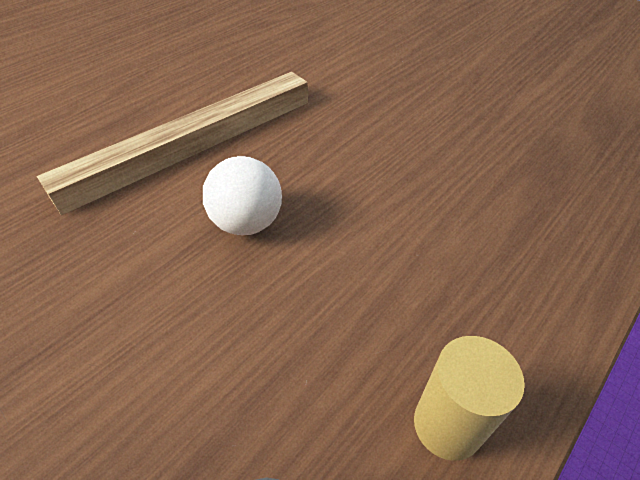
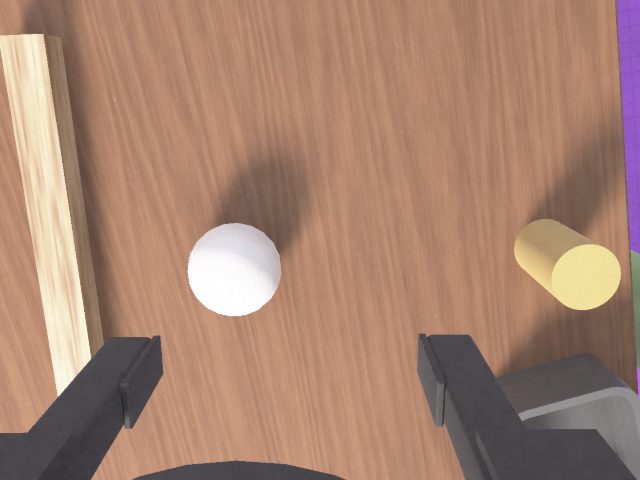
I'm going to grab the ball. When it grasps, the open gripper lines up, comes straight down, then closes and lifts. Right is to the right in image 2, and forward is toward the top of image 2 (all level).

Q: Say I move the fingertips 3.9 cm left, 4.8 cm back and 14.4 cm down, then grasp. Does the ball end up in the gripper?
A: No

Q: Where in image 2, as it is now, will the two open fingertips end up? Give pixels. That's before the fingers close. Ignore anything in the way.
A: (166, 320) and (299, 319)
